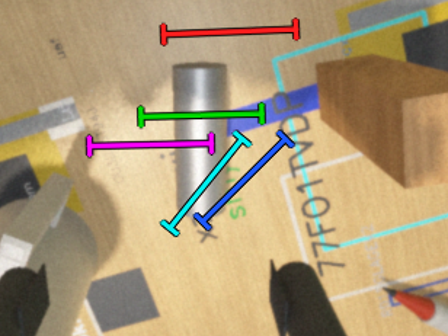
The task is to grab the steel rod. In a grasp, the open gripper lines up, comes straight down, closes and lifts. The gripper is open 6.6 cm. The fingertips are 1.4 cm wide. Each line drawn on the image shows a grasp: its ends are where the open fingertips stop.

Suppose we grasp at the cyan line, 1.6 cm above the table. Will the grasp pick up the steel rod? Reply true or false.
false
